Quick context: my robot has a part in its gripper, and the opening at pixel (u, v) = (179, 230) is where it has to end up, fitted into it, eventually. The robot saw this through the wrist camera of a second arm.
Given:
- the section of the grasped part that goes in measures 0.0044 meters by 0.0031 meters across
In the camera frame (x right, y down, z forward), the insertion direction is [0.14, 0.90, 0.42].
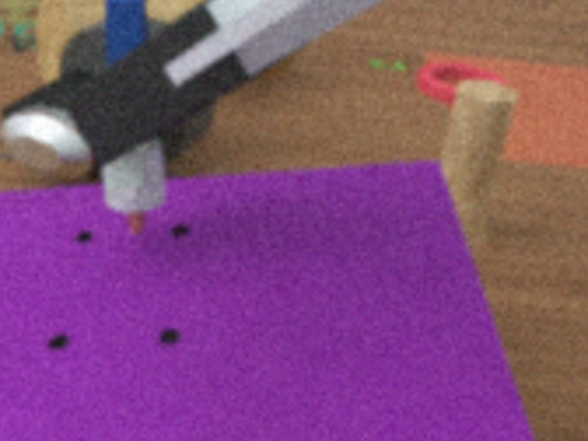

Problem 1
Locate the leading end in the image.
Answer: (137, 232)
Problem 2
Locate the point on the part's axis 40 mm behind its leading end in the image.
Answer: (126, 13)
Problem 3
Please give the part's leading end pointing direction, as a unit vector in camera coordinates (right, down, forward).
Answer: [0.06, 0.93, 0.37]
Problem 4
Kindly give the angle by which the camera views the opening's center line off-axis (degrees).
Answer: 62°
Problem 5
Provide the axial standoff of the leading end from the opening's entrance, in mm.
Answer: 2.4 mm
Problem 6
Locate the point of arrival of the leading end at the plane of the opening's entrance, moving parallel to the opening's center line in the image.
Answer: (138, 244)
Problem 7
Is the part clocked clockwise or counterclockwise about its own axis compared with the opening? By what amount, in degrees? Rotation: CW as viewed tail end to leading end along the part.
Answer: Can't tell exactly from this view: probably between 38° clockwise and 28° counterclockwise. A closer look or another angle would help.
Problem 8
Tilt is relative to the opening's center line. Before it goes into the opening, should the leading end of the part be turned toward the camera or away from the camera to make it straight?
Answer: away
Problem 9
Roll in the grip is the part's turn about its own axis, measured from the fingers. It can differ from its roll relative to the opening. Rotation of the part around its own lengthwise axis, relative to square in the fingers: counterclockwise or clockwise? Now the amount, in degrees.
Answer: Can't tell exactly from this view: somewhere between 22° clockwise and 43° counterclockwise. A closer look or another angle would help.
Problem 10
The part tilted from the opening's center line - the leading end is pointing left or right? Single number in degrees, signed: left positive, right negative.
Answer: 4
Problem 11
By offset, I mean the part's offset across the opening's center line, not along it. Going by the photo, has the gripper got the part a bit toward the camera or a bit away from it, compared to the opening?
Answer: A bit toward the camera, 3.1 mm.
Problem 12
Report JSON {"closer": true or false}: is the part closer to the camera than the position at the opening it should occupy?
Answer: {"closer": true}
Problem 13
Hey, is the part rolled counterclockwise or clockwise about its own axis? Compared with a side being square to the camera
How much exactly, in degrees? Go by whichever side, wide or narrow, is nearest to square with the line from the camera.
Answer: Can't tell exactly from this view: somewhere between 58° clockwise and 8° counterclockwise. I'd look again from closer, or from another side.
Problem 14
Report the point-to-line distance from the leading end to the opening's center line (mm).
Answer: 8.2 mm
